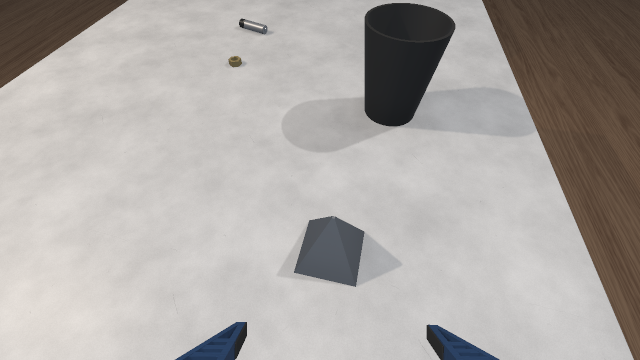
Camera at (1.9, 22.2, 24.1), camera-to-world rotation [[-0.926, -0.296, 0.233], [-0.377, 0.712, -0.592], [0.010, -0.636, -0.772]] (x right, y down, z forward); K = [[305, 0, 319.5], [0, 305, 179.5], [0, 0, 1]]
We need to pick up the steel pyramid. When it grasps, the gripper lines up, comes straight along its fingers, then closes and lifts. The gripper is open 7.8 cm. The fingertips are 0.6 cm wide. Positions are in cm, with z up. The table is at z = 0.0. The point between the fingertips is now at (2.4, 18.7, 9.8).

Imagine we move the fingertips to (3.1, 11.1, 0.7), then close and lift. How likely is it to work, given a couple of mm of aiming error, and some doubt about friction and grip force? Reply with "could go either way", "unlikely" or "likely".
unlikely

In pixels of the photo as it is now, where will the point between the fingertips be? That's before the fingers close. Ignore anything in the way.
(354, 262)

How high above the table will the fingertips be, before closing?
0.7 cm

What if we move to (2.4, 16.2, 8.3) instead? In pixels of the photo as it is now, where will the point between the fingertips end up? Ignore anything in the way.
(352, 288)

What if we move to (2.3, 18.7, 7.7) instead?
(336, 341)

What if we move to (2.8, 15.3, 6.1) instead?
(346, 285)

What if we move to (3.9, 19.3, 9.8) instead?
(299, 331)

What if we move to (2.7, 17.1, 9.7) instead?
(342, 294)

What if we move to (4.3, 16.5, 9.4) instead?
(316, 271)

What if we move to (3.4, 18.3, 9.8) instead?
(318, 311)

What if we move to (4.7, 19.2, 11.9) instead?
(280, 304)
